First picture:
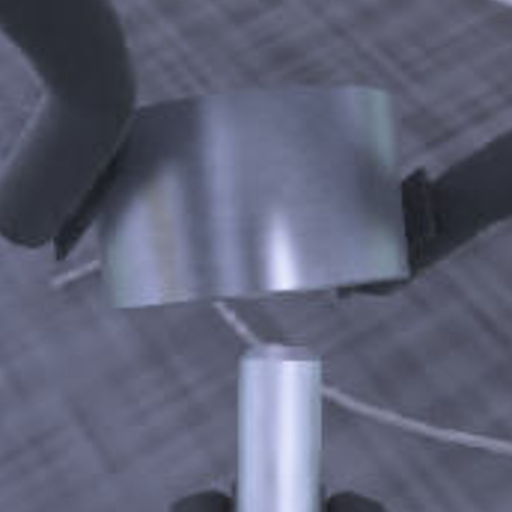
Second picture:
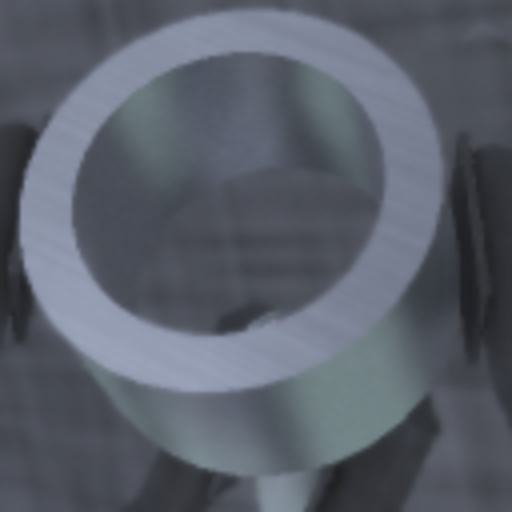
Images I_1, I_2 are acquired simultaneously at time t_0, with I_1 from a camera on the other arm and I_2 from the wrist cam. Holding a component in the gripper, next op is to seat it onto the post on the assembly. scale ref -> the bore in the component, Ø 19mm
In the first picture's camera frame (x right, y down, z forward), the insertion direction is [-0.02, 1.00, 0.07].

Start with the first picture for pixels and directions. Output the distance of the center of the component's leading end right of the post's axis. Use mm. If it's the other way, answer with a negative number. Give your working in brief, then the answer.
Leading end at (258, 295), post at (280, 345)
Gap along the axis ≈ 4.3 mm
Pushed straight on, it lands at (257, 345)
Its miss has a component of 22.7 px left
Scale that way ≈ 11.85 px/mm
Offset = 22.7 / 11.85 = 1.9 mm
=> -1.9
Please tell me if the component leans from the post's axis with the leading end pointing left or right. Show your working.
Leading end at (258, 295)
10 mm back along its center line: (244, 175)
If it were straight, that would be at (260, 176)
The difference has a component of 15.9 px left
At about 11.93 px/mm, that's 15.9 / 11.93 = 1.3 mm
Its rear end leans asin(1.3 / 10) = 7° that way, so its leading end points right
=> Right
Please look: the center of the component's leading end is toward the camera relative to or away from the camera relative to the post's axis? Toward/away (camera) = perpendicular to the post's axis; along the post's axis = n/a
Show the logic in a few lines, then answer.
The first picture: leading end at (258, 295), post at (280, 345)
The second picture: leading end at (272, 290), post at (287, 348)
Let g be the gap along the axis, d the offset away from the first picture's camera, and s the offset to the right in the first picture
s ≈ -1.9 mm
In the first picture it looks 4.3 mm out along the axis: 1.0 g - 0.02 d = 4.3
In the second picture it looks 3.9 mm out along the axis: 0.39 g + 0.77 d - 0.51 s = 3.9
Solving: g = 4.3 mm, d = 1.6 mm
=> Away
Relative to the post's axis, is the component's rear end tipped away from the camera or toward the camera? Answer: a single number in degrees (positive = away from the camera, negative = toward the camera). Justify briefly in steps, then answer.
Leading end at (258, 295)
10 mm back along its center line: (244, 175)
If it were straight, that would be at (260, 176)
The difference has a component of 1.5 px toward the camera
At about 2.08 px/mm, that's 1.5 / 2.08 = 0.7 mm
Its rear end leans asin(0.7 / 10) = 4° that way, so its leading end points away from the camera
=> -4
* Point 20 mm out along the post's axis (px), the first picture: (284, 103)
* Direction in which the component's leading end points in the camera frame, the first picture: [0.12, 0.98, 0.14]
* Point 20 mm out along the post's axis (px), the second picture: (277, 211)
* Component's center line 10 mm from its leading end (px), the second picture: (242, 221)
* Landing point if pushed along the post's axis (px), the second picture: (275, 316)
